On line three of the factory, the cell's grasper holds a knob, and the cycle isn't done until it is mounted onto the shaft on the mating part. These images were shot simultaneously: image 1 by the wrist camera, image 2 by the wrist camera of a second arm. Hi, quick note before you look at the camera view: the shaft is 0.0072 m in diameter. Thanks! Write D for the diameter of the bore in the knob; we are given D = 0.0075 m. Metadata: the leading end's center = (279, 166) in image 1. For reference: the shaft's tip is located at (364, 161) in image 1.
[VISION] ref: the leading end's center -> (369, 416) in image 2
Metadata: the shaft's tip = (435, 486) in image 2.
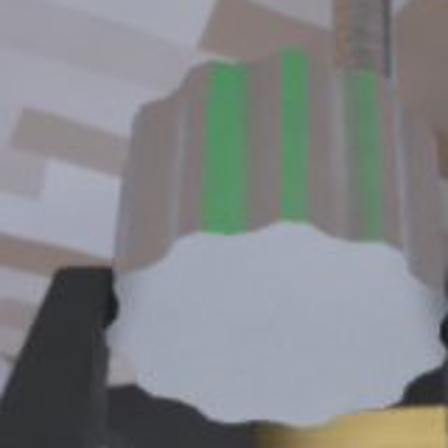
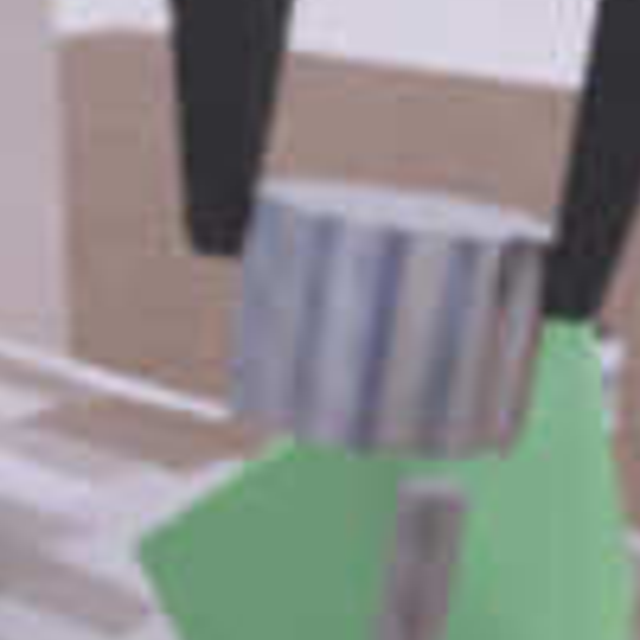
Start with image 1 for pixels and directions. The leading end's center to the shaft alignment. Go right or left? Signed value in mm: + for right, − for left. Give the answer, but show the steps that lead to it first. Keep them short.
Leading end at (279, 166), shaft at (364, 161)
Gap along the axis ≈ 4.9 mm
Pushed straight on, it lands at (281, 132)
Its miss has a component of 83.7 px left
Scale that way ≈ 9.51 px/mm
Offset = 83.7 / 9.51 = 8.8 mm
=> 8.8

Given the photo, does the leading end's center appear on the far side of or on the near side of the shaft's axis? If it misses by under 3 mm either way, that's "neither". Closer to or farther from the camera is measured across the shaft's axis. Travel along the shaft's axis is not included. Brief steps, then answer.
Image 1: leading end at (279, 166), shaft at (364, 161)
Image 2: leading end at (369, 416), shaft at (435, 486)
Let g be the gap along the axis, d the offset away from image 1's camera, and s the offset to the right in image 1
s ≈ -8.8 mm
In image 1 it looks 0.4 mm out along the axis: 0.72 g + 0.69 d + 0.03 s = 0.4
In image 2 it looks 6.1 mm out along the axis: 0.97 g - 0.24 d - 0.04 s = 6.1
Solving: g = 4.9 mm, d = -4.1 mm
=> near side

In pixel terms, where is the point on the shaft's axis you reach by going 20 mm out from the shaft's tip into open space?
(367, 310)

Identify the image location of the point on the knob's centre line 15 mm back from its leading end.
(278, 282)

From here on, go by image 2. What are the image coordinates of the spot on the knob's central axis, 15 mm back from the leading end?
(395, 270)

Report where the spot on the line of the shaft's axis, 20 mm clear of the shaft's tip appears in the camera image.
(470, 288)

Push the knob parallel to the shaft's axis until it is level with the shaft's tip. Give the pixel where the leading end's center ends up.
(362, 462)

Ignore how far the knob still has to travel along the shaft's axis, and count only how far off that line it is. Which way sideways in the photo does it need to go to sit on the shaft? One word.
right

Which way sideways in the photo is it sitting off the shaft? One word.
left
